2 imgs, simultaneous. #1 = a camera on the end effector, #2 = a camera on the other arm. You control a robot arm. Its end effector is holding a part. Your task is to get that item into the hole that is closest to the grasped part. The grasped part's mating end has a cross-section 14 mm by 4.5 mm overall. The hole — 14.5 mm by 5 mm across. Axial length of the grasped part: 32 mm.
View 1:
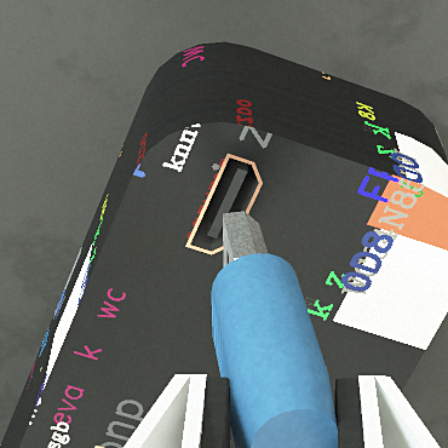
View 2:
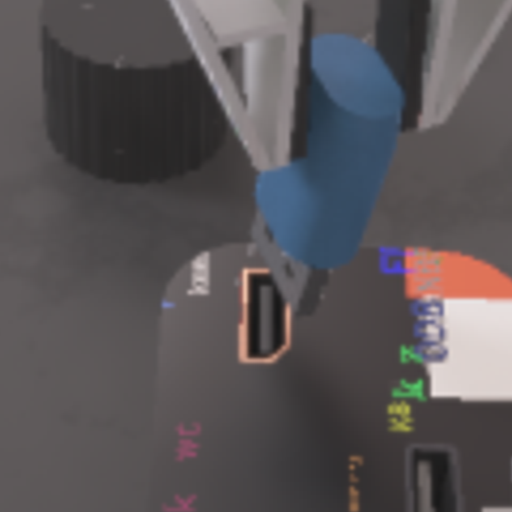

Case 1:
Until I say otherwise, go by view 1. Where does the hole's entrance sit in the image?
(227, 207)

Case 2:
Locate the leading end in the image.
(241, 256)

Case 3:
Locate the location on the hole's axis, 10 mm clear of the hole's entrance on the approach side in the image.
(226, 254)

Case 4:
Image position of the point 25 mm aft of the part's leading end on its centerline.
(280, 409)

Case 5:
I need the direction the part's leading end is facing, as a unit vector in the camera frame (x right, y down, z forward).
[-0.18, -0.42, 0.89]

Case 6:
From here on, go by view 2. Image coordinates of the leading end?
(287, 273)

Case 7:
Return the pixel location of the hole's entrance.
(265, 314)

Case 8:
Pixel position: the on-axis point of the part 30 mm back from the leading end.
(350, 86)

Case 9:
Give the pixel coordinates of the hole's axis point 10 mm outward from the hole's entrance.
(270, 260)

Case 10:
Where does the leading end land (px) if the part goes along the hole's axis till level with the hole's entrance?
(283, 319)

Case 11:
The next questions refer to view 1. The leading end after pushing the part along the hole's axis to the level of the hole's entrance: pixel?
(240, 216)

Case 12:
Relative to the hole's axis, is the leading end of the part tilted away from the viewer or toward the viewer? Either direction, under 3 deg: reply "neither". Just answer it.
neither

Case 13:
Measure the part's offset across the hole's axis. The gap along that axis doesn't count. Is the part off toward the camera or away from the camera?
away from the camera

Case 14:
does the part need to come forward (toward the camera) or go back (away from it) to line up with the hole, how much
forward, 1.4 mm

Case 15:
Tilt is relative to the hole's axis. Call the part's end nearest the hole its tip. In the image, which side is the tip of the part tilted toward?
Left

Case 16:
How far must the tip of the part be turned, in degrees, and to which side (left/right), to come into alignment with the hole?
9 degrees, right

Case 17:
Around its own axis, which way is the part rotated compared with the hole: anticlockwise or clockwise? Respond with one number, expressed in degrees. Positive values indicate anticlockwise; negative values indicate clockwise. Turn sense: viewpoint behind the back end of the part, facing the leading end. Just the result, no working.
22

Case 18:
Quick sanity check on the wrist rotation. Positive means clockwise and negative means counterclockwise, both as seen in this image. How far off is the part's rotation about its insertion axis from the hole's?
-22°

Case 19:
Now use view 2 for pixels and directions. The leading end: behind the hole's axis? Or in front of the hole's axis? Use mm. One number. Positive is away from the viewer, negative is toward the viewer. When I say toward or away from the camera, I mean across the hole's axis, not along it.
-0.6

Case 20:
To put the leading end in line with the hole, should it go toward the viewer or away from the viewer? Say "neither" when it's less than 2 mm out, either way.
neither
